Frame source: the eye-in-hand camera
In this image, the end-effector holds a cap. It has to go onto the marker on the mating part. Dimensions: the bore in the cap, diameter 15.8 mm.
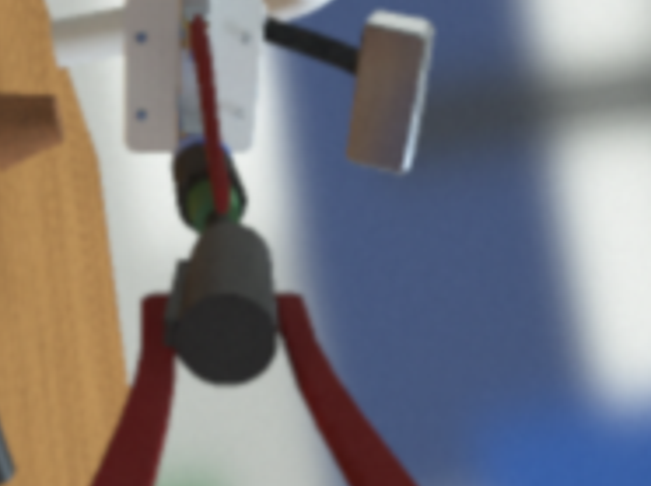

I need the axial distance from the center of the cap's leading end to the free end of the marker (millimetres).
28.4 mm

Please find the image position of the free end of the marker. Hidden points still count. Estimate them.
[220, 236]

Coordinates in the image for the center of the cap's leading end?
[230, 260]

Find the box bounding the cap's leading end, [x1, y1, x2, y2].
[189, 221, 271, 298]

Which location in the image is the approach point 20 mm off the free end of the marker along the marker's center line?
[228, 266]

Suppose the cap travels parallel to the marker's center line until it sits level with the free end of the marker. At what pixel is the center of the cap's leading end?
[218, 217]

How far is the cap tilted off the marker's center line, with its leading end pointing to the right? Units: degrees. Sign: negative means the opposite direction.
6

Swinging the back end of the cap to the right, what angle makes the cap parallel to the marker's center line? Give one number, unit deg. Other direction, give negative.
6

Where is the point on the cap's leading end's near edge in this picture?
[220, 222]

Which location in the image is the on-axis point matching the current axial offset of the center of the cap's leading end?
[232, 281]

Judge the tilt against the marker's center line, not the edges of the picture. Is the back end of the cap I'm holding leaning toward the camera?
Yes.

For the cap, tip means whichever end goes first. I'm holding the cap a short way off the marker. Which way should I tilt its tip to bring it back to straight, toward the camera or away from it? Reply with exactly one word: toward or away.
toward

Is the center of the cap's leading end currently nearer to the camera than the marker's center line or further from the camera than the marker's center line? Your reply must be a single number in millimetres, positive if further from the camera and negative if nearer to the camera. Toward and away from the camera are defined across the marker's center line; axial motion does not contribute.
-5.0

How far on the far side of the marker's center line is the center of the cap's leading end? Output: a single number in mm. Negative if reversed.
-5.0
